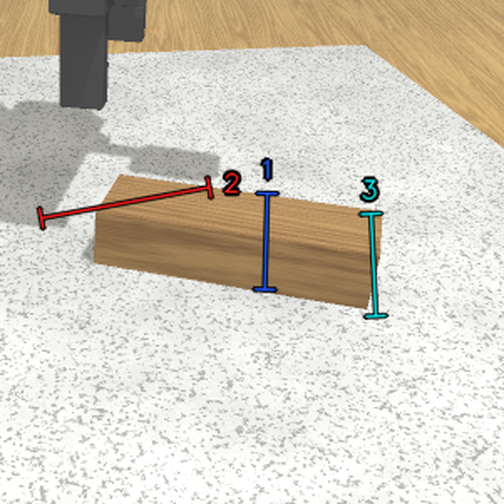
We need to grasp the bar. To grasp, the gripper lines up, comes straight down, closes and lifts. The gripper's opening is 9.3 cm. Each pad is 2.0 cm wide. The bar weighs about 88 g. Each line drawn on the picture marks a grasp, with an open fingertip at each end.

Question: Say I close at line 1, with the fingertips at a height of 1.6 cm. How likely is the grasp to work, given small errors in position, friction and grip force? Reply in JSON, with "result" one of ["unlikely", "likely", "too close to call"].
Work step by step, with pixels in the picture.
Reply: Open fingertips: (264, 289) and (267, 193)
Way in: clear.
The fingers overlap it by 1.1 cm from their tips.
Width at the pads: 4.5 cm
Once gripped, the pads press on it about 5° from head-on.
Weight: about 88 g
Center of mass: (235, 237), 1.4 cm horizontally from the middle of where it's gripped
The pads can hold that.
Answer: {"result": "likely"}
